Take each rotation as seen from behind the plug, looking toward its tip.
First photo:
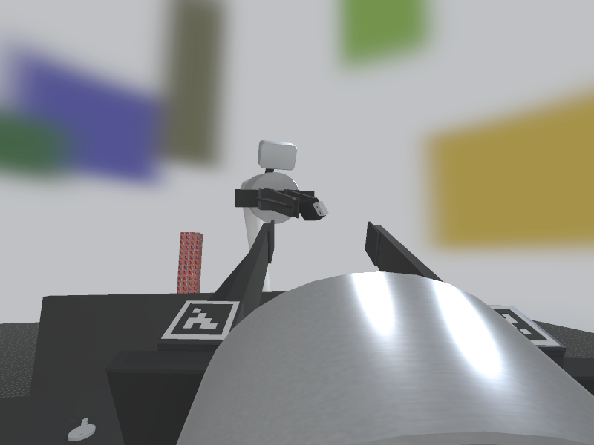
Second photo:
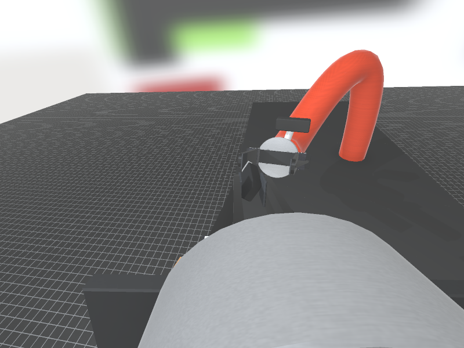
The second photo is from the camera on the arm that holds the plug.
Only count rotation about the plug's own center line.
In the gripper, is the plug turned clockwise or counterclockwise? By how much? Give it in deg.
clockwise, 30°
